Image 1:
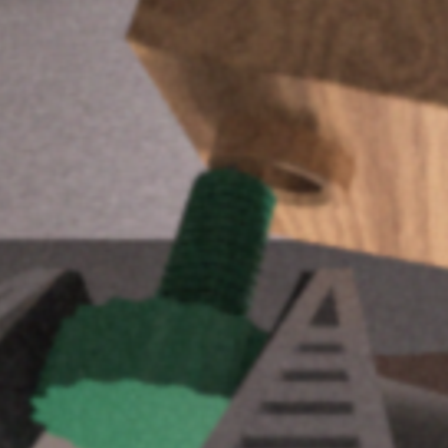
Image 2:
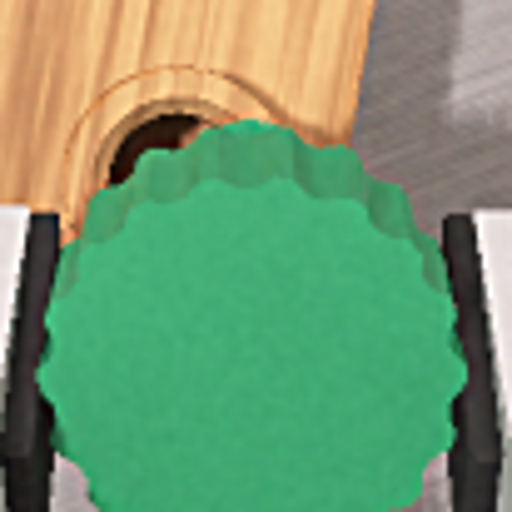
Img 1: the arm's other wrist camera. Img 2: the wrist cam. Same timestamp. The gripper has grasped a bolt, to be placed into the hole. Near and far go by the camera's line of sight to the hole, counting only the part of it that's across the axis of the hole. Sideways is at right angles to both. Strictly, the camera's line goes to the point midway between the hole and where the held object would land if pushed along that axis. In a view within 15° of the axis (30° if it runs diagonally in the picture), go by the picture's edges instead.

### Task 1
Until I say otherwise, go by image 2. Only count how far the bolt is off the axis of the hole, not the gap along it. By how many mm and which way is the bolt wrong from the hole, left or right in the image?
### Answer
6.0 mm right

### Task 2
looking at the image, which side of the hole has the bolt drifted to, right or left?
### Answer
right

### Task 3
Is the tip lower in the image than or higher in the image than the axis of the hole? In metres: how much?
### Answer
0.0003 m higher

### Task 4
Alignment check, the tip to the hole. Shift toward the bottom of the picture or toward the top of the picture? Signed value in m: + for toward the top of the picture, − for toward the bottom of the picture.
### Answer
-0.0003

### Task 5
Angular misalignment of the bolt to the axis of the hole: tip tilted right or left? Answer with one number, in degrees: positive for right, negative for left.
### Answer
+8

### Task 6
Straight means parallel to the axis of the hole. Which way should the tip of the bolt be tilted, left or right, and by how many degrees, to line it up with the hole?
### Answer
Left, 8 degrees

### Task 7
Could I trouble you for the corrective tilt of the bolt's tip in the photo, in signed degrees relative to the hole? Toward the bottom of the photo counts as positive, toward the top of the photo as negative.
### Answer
+15°

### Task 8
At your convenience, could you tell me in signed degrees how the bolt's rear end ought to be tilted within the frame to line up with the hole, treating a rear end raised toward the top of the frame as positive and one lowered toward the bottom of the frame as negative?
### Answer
+15°
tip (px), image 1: [235, 192]
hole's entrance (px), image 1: [278, 186]
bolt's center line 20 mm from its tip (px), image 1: [201, 311]
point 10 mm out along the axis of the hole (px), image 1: [260, 250]
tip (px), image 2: [251, 182]
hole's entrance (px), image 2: [179, 184]
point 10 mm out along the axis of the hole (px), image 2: [192, 196]
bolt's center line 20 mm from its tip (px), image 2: [251, 276]
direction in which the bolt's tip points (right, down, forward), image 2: [0.03, -0.24, 0.97]
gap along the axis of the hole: 0.0018 m
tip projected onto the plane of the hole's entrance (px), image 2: [248, 180]
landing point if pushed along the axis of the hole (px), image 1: [238, 181]

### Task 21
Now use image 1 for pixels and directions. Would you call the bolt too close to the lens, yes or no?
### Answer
No

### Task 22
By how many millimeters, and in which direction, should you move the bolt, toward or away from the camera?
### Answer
2.9 mm toward the camera
